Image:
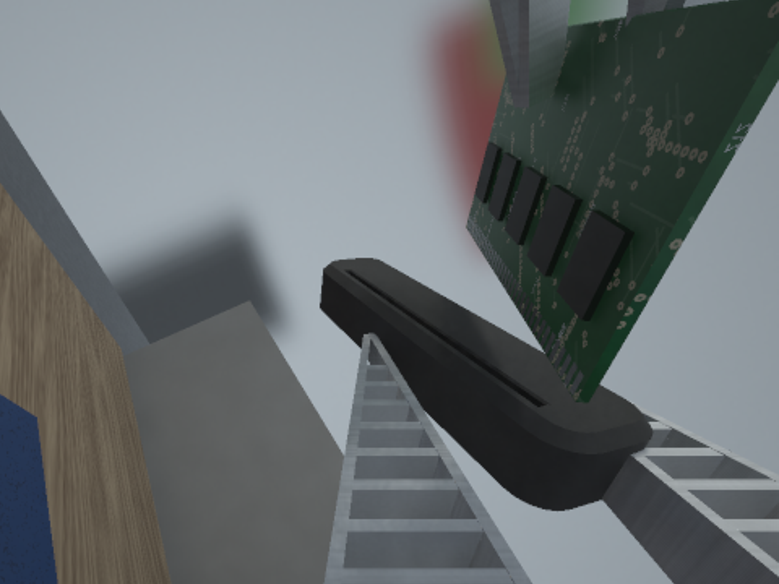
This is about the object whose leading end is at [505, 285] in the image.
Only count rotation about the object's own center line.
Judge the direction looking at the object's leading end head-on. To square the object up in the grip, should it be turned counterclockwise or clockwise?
clockwise
